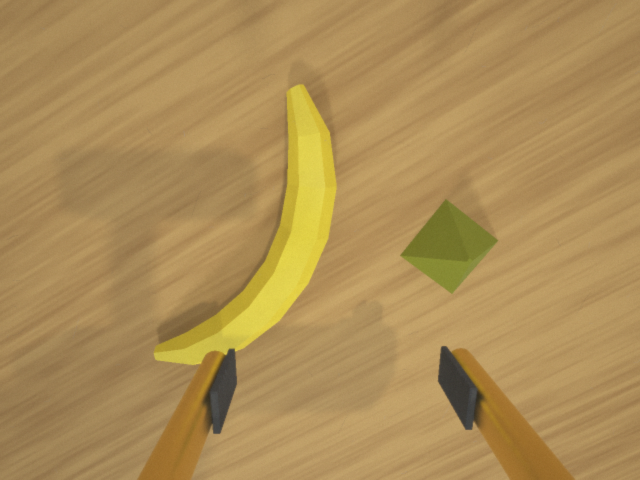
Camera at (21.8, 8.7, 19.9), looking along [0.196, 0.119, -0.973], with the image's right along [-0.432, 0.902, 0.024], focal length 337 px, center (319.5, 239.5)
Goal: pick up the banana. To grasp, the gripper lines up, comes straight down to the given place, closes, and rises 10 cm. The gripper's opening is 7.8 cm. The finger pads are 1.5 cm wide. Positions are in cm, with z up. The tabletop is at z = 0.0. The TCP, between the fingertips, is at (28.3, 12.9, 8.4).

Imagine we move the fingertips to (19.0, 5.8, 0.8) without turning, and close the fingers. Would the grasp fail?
Yes.
